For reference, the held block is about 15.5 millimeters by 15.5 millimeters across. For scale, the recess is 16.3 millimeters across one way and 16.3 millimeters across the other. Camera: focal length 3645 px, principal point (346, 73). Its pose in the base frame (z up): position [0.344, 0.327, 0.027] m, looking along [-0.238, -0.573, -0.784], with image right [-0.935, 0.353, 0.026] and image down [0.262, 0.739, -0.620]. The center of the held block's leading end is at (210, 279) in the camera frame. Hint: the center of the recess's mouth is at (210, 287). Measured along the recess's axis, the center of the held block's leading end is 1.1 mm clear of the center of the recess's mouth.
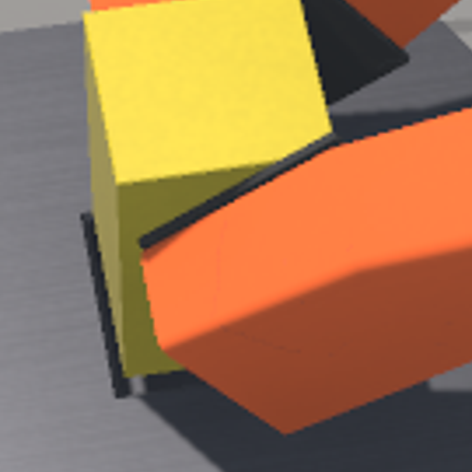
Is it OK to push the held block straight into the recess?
Yes. It's lined up and straight, so guide it straight in.

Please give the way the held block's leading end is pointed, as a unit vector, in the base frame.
[0.00, 0.00, -1.00]

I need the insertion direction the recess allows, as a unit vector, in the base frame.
[0.00, 0.00, -1.00]

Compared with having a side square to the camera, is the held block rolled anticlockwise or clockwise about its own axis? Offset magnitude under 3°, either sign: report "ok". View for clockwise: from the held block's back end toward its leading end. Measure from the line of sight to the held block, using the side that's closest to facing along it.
Anticlockwise
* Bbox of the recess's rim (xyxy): [87, 187, 336, 392]
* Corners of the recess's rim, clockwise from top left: (87, 217), (295, 187), (336, 360), (120, 392)
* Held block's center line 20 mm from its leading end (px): (208, 118)
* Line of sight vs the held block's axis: 35°
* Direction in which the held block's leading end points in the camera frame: [-0.02, 0.62, 0.78]
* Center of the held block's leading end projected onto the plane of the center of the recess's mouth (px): (210, 287)
